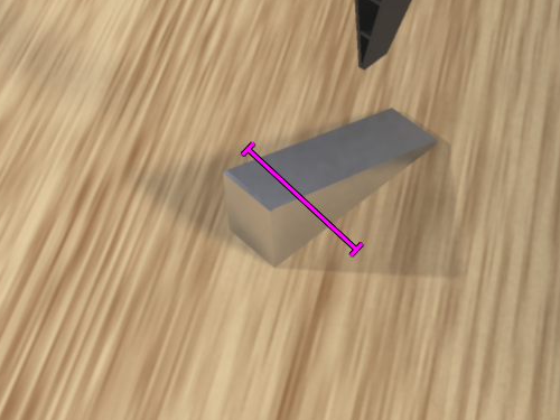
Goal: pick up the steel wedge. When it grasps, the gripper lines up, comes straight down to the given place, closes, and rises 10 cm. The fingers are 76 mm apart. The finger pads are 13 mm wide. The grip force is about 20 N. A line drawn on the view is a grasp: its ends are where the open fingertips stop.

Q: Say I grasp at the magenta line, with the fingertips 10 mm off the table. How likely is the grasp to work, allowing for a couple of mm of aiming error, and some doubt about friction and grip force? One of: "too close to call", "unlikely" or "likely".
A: likely
